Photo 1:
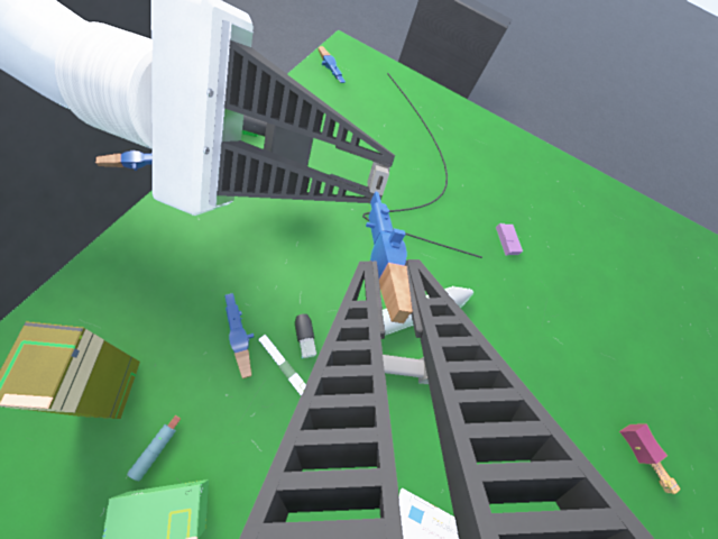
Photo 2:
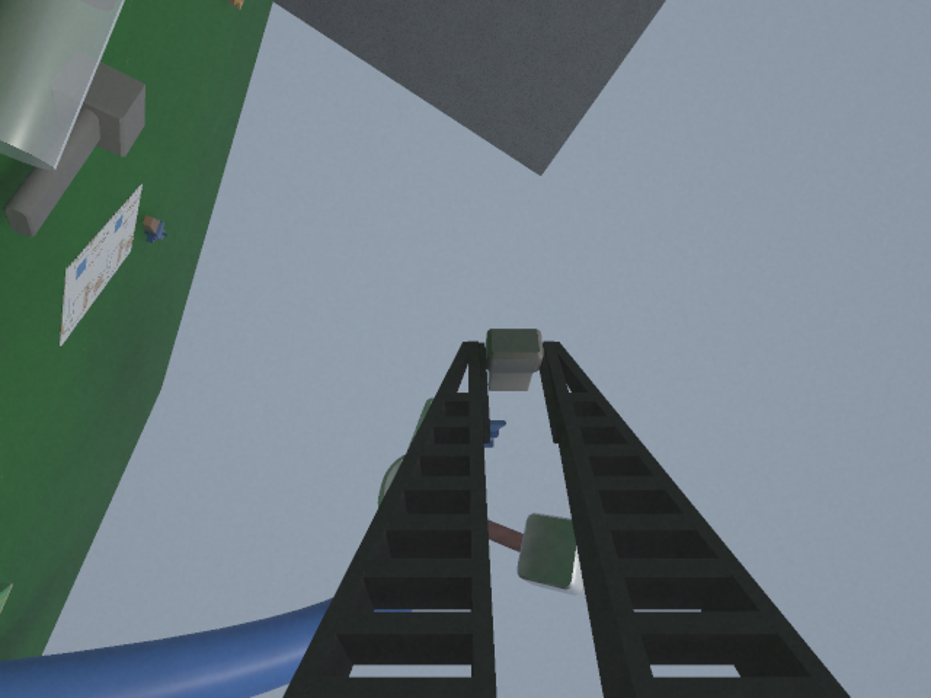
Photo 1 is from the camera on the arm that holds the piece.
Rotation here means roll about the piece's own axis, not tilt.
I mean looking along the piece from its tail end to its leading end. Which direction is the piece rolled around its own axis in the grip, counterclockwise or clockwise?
clockwise

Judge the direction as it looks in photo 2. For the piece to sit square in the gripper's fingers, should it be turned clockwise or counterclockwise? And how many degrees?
20° clockwise
